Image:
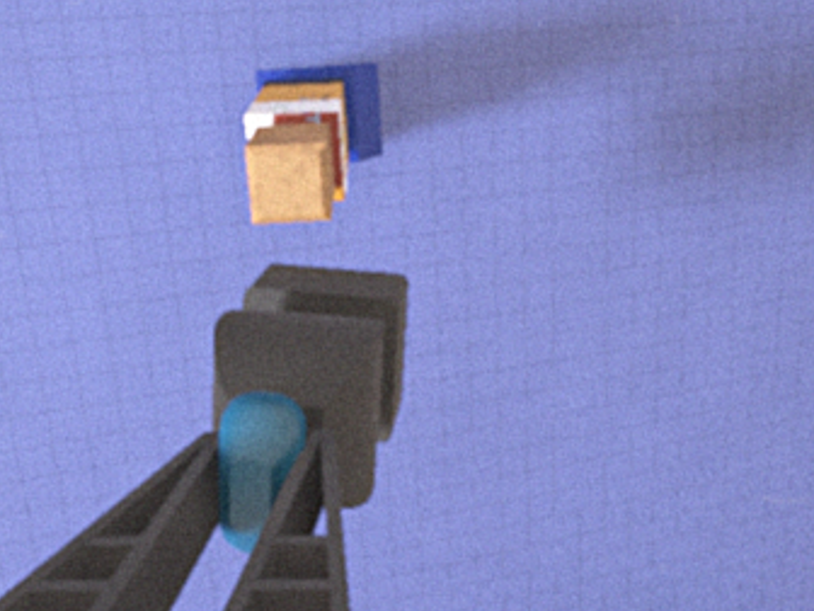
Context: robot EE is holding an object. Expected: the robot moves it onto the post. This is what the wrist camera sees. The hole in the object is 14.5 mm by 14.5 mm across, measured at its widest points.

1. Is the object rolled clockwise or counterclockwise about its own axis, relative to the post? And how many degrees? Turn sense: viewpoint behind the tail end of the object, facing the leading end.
clockwise, 6 deg

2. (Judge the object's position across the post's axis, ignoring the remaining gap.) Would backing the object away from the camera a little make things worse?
Yes

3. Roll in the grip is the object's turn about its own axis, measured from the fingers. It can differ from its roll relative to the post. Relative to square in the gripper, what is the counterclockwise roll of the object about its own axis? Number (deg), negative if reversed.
-6

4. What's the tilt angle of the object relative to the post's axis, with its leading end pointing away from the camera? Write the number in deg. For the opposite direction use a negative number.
0

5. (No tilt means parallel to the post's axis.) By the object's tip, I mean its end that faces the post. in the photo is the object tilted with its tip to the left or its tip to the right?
right

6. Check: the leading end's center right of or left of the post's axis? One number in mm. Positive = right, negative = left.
11.7

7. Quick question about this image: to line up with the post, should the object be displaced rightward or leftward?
It should be displaced leftward.
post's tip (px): (288, 185)
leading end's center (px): (335, 336)
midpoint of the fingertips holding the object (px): (272, 462)
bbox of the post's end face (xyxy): [252, 152, 323, 218]
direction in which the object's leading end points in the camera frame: [0.02, -0.29, 0.96]
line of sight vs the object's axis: 21 deg

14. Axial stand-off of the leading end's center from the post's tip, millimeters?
Unclear when looking along the axis: roughly 0 to 6 mm. A look from the side would settle it.
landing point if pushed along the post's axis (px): (335, 331)
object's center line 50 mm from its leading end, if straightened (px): (326, 465)
